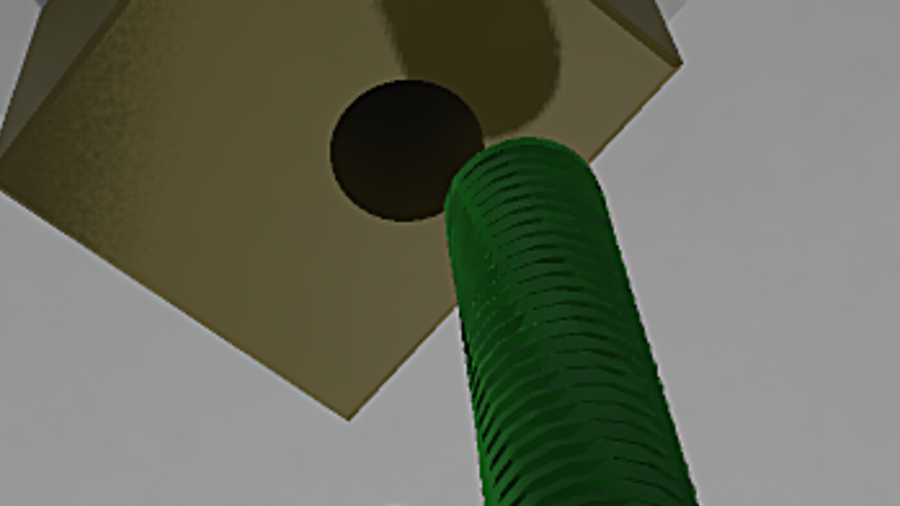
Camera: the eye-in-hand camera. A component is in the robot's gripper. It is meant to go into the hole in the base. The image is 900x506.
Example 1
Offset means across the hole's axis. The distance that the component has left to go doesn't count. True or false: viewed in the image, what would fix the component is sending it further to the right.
False
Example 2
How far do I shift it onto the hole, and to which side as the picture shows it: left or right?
8.1 mm to the left
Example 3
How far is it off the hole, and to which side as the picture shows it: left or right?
8.1 mm to the right
